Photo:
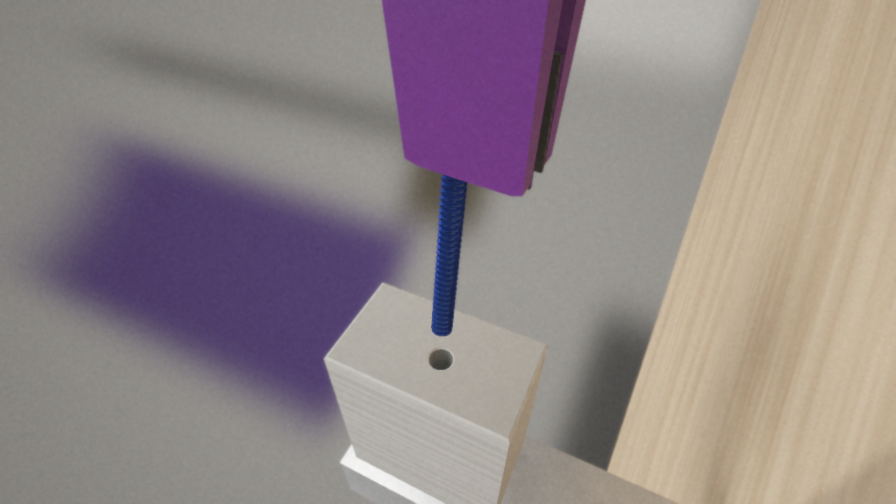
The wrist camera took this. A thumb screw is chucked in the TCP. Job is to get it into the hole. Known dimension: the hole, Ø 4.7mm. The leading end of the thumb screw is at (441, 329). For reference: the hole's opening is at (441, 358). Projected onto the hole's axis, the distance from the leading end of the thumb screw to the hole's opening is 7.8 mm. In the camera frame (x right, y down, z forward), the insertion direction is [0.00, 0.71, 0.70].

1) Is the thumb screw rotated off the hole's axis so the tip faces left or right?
Left

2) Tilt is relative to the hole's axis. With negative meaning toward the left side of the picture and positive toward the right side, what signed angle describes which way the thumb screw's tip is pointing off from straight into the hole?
-4°

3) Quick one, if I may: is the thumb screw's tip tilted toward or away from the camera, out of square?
Toward

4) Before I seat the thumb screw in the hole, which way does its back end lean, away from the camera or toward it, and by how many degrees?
Away from the camera, by 8 degrees.

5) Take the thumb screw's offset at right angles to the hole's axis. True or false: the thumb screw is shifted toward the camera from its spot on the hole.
False

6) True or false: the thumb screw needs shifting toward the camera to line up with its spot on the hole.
True

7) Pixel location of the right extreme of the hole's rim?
(453, 358)

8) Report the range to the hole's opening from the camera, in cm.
9.4 cm

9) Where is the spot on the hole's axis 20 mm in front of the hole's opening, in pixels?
(439, 290)

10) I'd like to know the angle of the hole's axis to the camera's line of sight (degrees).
33

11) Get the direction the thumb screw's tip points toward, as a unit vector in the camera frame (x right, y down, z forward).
[-0.07, 0.81, 0.59]

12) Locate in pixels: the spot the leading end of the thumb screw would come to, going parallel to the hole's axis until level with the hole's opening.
(442, 353)

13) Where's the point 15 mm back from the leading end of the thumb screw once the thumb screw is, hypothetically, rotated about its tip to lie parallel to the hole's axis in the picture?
(440, 273)
